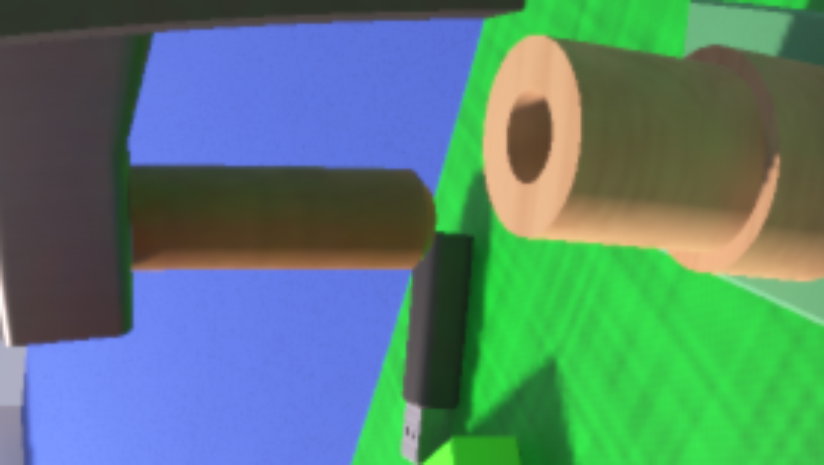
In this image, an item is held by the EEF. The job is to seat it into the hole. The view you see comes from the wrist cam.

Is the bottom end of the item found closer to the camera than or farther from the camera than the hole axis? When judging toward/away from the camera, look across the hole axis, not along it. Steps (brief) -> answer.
Leading end at (423, 219), hole at (528, 135)
Gap along the axis ≈ 12.0 mm
Pushed straight in, it lands at (545, 228)
Its miss has a component of 23.1 px closer to the camera
Scale that way ≈ 5.31 px/mm
Offset = 23.1 / 5.31 = 4.4 mm
So: Closer

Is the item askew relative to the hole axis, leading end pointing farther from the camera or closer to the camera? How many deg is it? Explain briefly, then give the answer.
If it were straight, the item would be seen about 66° from end-on
It's seen about 68° from end-on
Its back end leans 68 - 66 = 2° farther from the camera, so its leading end points closer to the camera
So: 2° closer

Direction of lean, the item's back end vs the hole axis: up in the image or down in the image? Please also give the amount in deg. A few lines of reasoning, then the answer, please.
Leading end at (423, 219)
20 mm back along its center line: (193, 217)
If it were straight, that would be at (194, 206)
The difference has a component of 10.9 px down in the image
At about 12.32 px/mm, that's 10.9 / 12.32 = 0.9 mm
Its back end leans asin(0.9 / 20) = 3° that way, so its leading end points up in the image
So: 3° down

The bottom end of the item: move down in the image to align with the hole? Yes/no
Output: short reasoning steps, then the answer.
Leading end at (423, 219), hole at (528, 135)
Gap along the axis ≈ 12.0 mm
Pushed straight in, it lands at (545, 228)
Its miss has a component of 90.6 px down in the image
Scale that way ≈ 11.03 px/mm
Offset = 90.6 / 11.03 = 8.2 mm
So: No
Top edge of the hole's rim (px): (531, 87)
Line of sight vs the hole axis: 62°
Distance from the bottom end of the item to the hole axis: 9.3 mm
